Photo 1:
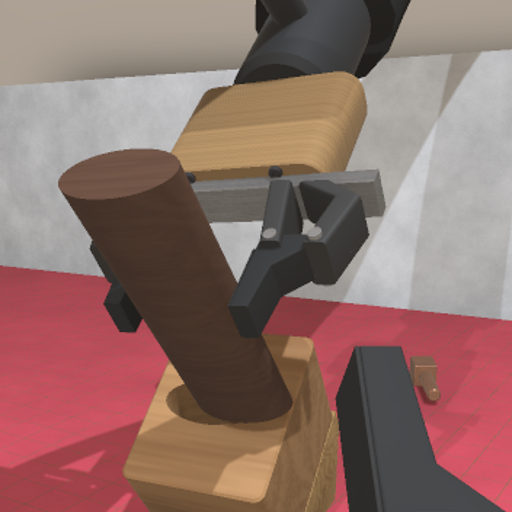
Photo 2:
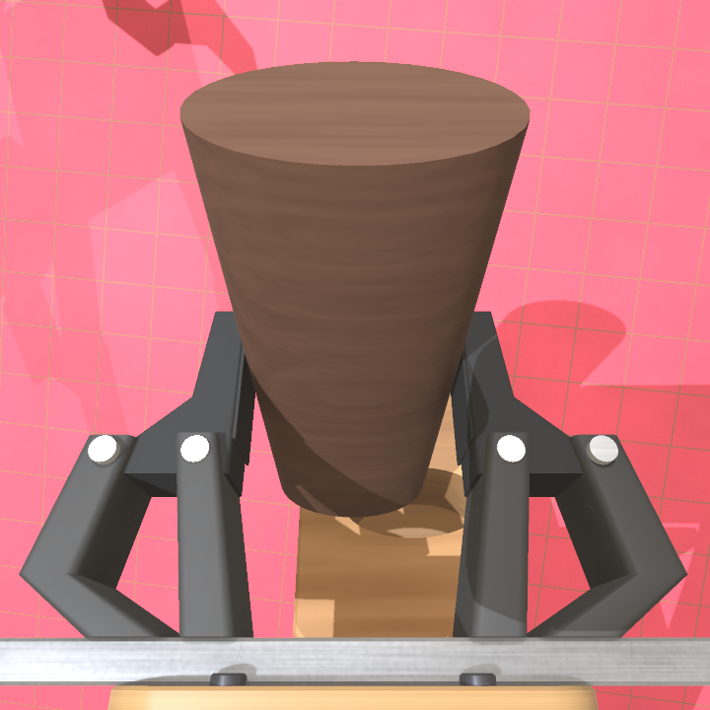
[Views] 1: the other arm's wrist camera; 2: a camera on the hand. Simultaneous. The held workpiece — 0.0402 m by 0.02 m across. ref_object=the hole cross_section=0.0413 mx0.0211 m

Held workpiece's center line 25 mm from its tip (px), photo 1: [222, 363]
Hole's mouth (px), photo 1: [211, 402]
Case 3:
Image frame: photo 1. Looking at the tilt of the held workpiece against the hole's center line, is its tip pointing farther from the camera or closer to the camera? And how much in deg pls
2° closer
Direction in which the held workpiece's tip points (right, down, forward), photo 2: [0.00, 0.55, 0.83]
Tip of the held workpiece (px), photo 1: [243, 401]
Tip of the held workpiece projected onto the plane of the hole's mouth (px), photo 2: [354, 493]
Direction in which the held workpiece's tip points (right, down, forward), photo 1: [0.38, 0.54, 0.75]
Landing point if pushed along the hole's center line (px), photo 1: [249, 413]
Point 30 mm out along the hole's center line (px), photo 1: [191, 359]
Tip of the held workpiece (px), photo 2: [352, 482]
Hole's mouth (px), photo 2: [413, 501]
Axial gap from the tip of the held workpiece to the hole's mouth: 9.3 mm
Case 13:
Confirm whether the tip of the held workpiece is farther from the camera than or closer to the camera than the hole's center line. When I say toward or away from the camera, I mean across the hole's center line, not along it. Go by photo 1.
Closer
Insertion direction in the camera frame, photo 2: [0.08, 0.54, 0.84]
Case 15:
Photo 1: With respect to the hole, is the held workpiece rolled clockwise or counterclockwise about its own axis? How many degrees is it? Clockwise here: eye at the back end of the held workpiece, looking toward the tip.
0°
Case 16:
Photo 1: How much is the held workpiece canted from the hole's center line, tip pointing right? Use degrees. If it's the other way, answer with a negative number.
+4
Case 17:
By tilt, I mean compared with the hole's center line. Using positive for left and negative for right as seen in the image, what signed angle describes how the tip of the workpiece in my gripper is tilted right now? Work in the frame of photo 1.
-4°
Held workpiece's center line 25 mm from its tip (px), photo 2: [352, 445]
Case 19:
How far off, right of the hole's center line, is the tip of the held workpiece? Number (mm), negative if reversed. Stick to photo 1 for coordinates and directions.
+12.0
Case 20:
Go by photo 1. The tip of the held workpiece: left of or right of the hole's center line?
Right
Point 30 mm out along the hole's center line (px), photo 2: [414, 461]
